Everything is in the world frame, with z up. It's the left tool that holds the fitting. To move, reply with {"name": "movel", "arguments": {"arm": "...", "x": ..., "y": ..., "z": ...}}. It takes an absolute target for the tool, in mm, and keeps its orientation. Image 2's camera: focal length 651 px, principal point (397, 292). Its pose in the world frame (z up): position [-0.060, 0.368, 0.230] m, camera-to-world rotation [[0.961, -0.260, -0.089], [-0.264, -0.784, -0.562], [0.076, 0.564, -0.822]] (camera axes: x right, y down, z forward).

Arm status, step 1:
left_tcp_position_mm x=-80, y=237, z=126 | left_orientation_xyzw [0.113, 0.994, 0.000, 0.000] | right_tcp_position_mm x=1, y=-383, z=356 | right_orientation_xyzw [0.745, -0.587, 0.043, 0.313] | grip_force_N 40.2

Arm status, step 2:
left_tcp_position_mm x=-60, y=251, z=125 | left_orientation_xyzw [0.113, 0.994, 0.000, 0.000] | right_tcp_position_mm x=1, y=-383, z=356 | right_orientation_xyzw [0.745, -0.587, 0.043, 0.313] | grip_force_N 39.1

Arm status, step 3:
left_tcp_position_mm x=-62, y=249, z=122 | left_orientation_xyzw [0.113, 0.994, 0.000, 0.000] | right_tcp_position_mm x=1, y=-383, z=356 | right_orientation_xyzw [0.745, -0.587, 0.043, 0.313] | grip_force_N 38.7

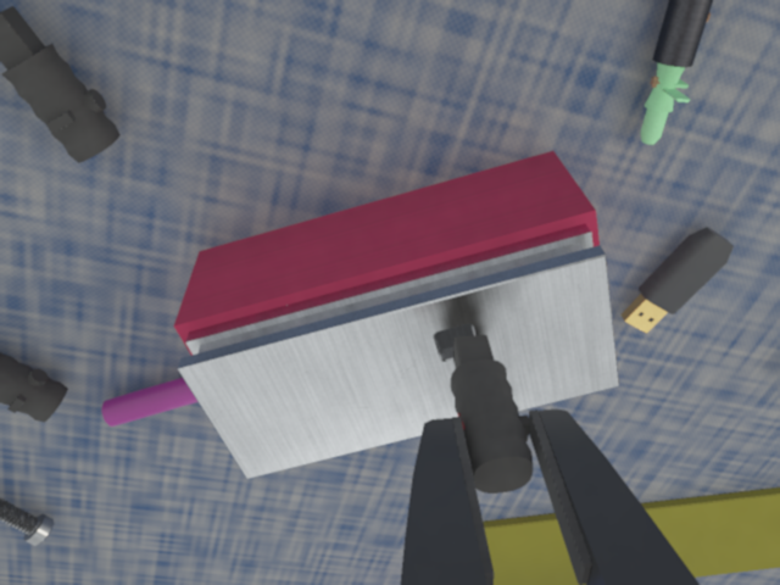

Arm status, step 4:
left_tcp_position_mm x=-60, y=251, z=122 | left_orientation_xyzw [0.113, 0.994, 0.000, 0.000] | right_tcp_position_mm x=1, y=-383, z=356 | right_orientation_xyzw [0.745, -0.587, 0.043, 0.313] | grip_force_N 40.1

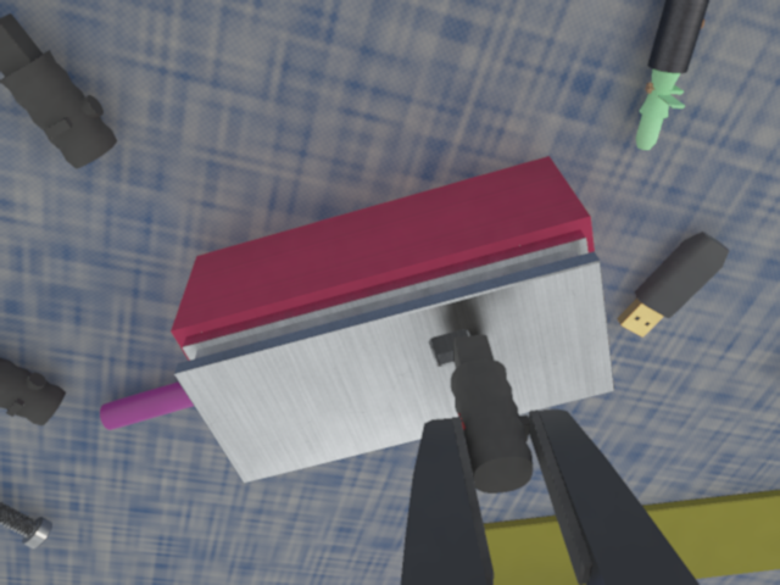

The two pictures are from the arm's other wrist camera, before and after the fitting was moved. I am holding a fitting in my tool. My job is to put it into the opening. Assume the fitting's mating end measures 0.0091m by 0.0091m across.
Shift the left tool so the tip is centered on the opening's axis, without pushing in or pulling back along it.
{"name": "movel", "arguments": {"arm": "left", "x": -65, "y": 251, "z": 122}}

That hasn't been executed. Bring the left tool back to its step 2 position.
{"name": "movel", "arguments": {"arm": "left", "x": -60, "y": 251, "z": 125}}
